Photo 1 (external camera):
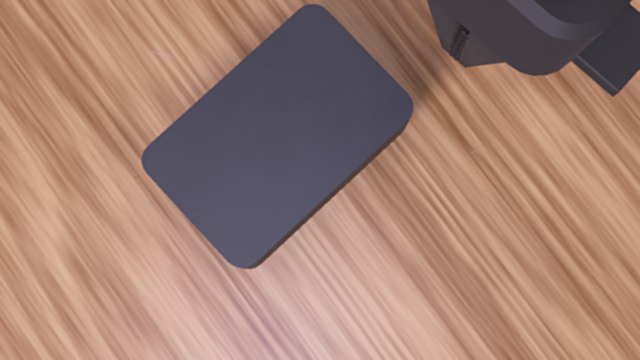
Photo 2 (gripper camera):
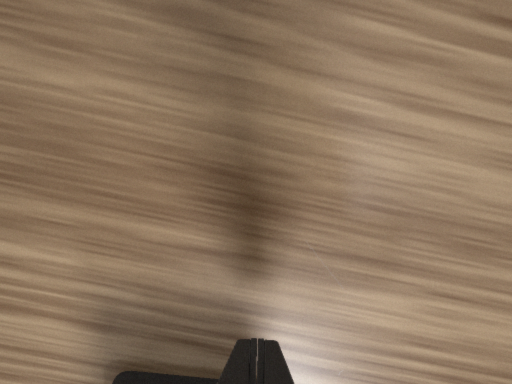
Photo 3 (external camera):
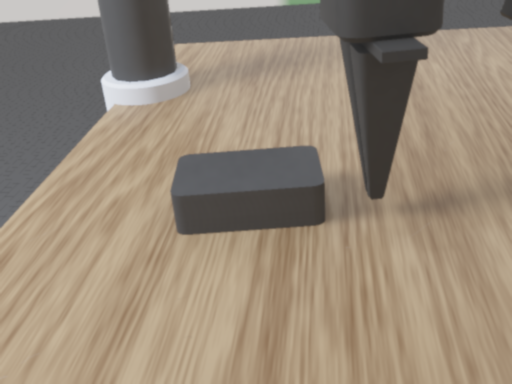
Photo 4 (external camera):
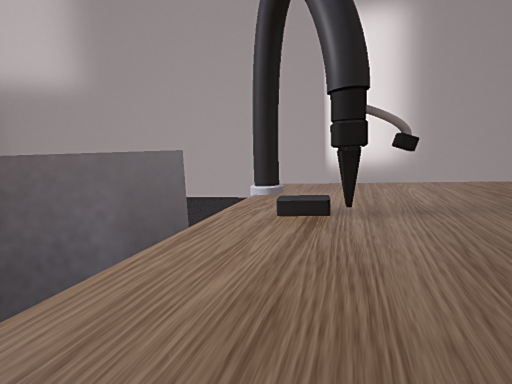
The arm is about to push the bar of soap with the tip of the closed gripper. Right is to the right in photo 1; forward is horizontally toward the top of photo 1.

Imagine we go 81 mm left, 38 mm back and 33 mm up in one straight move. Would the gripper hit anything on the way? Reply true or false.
true
